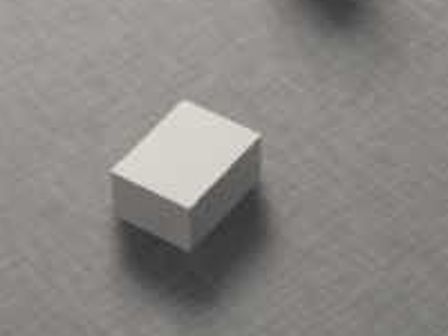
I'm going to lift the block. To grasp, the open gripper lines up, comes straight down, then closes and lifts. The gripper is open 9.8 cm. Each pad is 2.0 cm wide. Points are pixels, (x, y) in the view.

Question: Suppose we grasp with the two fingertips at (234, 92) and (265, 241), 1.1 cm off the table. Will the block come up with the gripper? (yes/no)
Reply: no
